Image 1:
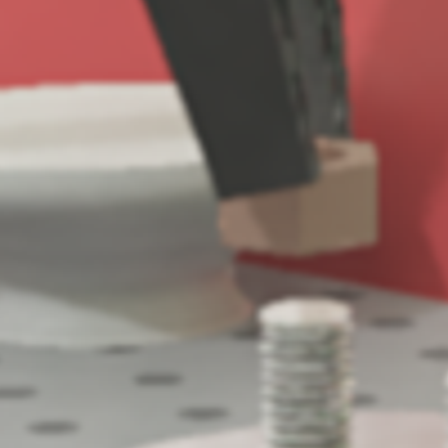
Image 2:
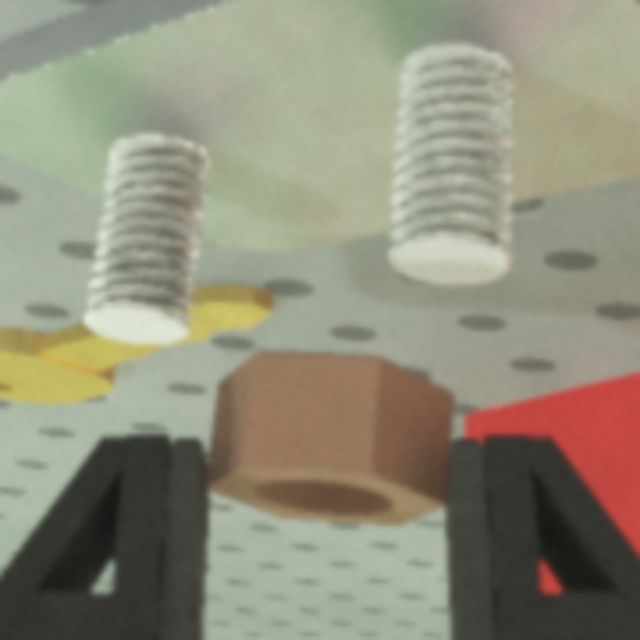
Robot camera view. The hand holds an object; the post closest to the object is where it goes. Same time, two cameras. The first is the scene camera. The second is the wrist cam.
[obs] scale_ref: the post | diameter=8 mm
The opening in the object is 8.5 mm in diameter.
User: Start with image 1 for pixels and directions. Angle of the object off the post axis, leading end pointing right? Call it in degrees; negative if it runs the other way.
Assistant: 1
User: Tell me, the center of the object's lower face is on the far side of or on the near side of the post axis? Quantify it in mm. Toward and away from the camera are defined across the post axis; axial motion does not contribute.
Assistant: 6.8 mm to the near side
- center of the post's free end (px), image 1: (307, 310)
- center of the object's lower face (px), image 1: (298, 235)
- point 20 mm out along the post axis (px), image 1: (305, 79)
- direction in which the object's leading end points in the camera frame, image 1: [0.05, 0.96, 0.28]
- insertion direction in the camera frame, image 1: [0.04, 0.97, 0.26]
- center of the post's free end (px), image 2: (450, 265)
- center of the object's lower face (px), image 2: (335, 383)
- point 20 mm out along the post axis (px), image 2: (438, 601)
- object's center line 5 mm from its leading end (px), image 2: (327, 466)
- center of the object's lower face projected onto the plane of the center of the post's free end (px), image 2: (343, 259)
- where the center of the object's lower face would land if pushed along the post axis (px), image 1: (298, 328)
